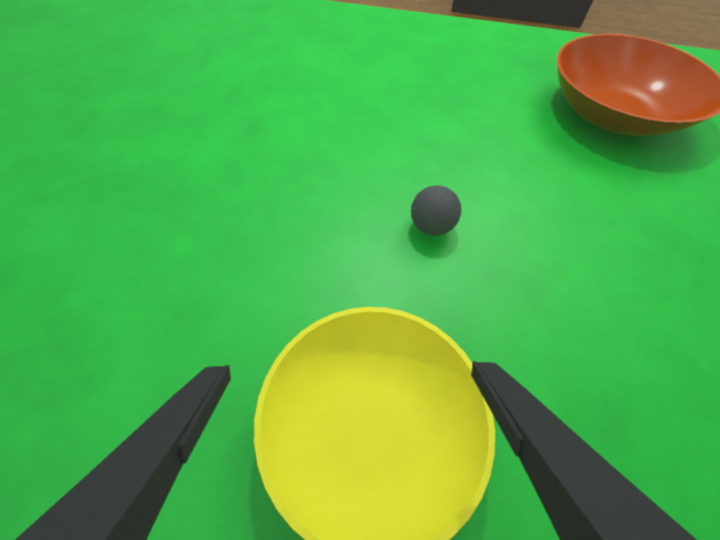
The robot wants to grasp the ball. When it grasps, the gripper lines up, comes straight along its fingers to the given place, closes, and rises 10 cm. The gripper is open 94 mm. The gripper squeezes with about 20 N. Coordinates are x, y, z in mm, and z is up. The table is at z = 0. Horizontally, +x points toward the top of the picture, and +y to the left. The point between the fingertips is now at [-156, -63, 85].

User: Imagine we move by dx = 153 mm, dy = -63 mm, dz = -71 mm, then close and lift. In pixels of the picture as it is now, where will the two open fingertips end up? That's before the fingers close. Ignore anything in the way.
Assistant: [374, 205] and [493, 204]

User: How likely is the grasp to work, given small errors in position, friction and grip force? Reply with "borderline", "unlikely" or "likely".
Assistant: likely

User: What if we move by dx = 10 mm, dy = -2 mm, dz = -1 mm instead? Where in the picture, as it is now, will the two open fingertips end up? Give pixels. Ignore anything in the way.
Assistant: [241, 347] and [471, 344]

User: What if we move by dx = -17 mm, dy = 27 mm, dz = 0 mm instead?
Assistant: [146, 418] and [405, 413]

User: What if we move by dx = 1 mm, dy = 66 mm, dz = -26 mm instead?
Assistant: [99, 385] and [310, 382]

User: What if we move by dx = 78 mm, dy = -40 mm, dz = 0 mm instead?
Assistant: [339, 218] and [523, 217]
